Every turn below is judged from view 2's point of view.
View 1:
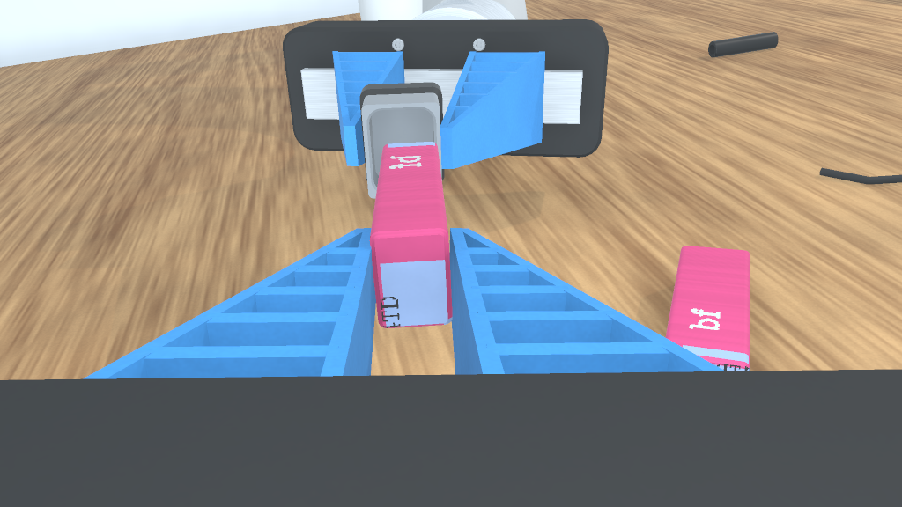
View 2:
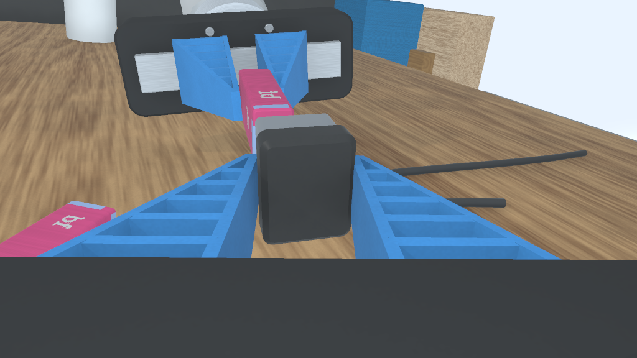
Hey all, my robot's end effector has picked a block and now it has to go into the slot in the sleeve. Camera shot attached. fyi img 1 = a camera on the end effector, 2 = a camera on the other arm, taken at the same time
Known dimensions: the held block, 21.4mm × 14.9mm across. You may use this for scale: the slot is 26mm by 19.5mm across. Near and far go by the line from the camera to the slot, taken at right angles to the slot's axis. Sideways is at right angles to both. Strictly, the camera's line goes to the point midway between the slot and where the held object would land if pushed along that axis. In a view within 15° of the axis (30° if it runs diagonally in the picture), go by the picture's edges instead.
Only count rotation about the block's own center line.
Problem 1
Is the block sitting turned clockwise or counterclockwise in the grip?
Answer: clockwise
